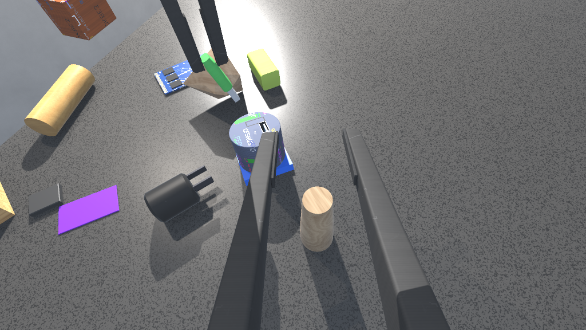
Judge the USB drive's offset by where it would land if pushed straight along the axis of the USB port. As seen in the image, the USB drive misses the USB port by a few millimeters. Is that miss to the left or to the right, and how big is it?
To the left, 15.5 mm
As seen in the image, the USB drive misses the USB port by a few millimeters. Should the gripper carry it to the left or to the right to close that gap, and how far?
To the right, 15.5 mm
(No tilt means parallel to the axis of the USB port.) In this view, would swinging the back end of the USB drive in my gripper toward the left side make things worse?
Yes
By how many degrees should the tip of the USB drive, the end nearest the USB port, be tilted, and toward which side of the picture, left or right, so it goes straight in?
19° to the left
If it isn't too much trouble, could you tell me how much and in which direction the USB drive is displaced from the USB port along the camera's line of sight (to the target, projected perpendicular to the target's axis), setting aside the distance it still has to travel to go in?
9.1 mm away from the camera
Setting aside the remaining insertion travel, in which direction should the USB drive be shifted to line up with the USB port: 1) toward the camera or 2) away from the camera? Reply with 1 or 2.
1
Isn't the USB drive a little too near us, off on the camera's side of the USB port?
No
